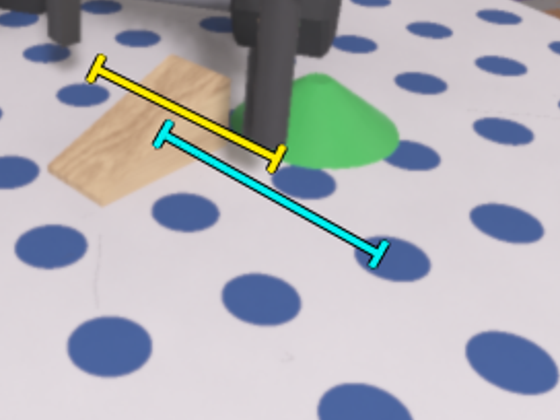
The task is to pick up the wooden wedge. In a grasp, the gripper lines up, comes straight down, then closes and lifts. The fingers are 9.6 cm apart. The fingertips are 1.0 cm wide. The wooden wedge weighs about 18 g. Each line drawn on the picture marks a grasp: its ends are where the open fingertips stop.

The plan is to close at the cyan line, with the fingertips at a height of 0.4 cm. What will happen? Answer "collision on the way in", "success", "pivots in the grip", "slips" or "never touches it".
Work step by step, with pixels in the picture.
Open fingertips: (163, 134) and (378, 254)
Way in: a finger hits the wooden wedge at (172, 86).
Answer: collision on the way in
